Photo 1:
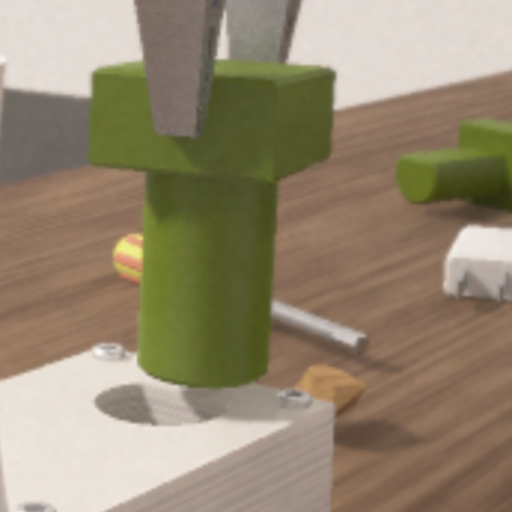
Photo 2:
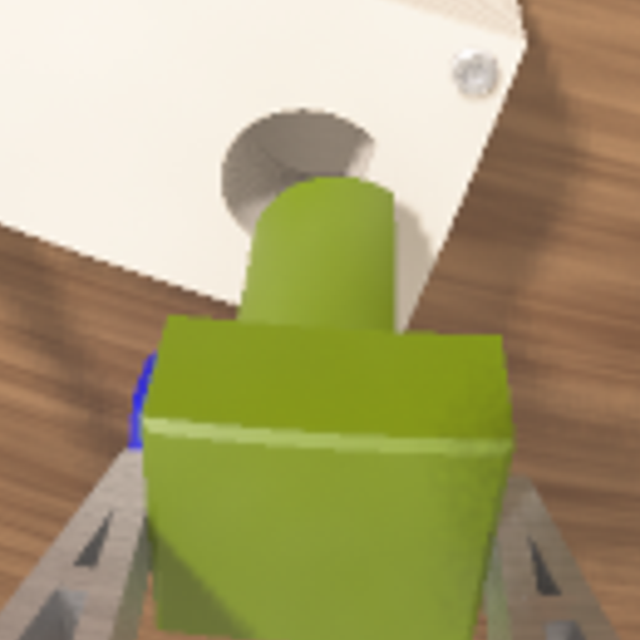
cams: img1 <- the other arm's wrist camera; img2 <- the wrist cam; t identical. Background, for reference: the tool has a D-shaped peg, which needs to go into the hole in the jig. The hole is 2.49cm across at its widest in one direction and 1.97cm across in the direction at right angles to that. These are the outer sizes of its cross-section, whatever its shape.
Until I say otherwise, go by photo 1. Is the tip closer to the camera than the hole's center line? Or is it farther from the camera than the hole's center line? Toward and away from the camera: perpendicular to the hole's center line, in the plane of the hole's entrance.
Farther
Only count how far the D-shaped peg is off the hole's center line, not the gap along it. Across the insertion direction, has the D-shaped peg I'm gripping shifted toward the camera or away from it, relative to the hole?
It has shifted away from the camera.
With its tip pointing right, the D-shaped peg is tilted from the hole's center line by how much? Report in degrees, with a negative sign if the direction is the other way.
-1
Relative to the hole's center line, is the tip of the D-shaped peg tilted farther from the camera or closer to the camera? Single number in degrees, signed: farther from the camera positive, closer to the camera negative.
-2
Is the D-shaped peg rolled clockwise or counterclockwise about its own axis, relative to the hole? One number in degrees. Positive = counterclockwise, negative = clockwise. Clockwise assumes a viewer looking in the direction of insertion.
+14
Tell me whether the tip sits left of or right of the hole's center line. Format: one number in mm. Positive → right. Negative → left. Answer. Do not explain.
+7
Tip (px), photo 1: [202, 371]
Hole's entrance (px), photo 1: [161, 403]
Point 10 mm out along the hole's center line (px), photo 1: [162, 351]
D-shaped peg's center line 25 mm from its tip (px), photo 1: [208, 240]
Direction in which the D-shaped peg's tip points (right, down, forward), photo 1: [-0.03, 0.98, 0.18]
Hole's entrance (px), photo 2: [307, 186]
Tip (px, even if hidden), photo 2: [339, 245]
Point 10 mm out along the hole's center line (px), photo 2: [299, 224]
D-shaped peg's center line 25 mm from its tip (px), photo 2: [332, 358]
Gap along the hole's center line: 6 mm
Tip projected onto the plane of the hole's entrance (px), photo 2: [342, 224]
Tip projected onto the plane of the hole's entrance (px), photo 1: [201, 399]
